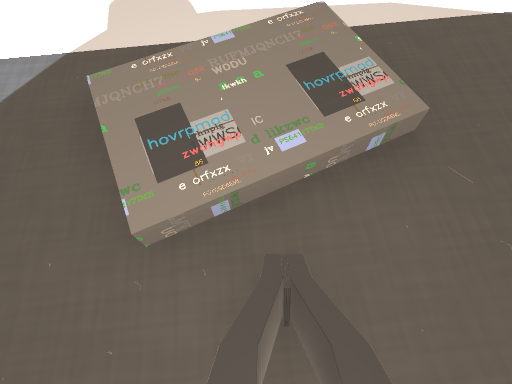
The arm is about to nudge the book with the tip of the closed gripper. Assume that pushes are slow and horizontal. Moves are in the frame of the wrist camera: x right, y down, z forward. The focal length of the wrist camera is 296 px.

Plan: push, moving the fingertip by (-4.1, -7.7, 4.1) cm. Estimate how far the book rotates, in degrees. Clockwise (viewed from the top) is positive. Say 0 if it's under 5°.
19
